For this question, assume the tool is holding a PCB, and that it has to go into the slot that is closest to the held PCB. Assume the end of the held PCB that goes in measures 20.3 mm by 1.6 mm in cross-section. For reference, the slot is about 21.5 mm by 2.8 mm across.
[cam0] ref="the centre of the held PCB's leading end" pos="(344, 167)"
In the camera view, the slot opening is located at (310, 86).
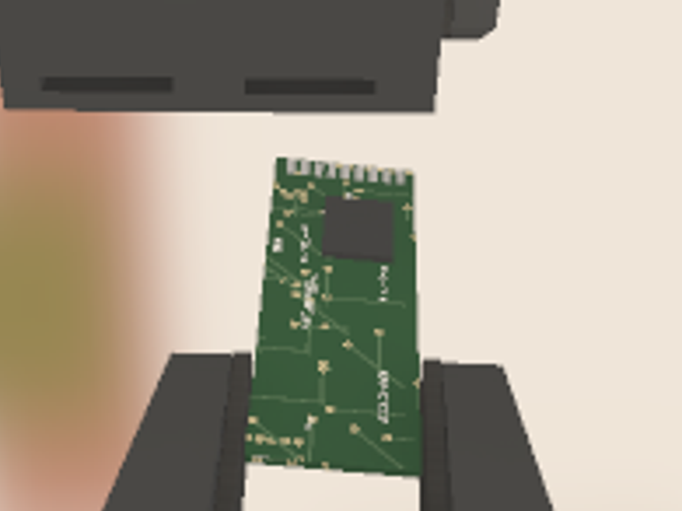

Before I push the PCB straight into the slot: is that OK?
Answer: No. Tilt the PCB's tail end 3 degrees right, pivoting on its leading end. Turn it 4 degrees counterclockwise, as seen from its tail end. Move the PCB 4.8 mm left and 2.4 mm to the far side. Then push it straight in.
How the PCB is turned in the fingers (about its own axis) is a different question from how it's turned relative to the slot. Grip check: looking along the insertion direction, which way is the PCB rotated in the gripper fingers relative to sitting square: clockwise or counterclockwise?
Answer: Clockwise
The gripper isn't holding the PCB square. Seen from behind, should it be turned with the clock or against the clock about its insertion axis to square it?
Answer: It should be turned against the clock.
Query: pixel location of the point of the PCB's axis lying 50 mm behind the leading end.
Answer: (335, 402)
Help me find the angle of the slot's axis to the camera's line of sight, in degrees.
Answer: 30 degrees
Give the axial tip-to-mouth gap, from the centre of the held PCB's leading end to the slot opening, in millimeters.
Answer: 27.5 mm
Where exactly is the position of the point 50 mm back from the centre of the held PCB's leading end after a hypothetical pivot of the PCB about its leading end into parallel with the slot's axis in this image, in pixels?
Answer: (358, 403)
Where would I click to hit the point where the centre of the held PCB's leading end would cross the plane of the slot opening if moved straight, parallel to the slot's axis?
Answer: (338, 72)
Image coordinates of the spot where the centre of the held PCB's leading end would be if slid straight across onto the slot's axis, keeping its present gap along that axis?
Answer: (312, 182)
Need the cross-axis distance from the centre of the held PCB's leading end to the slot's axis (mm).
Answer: 5.4 mm
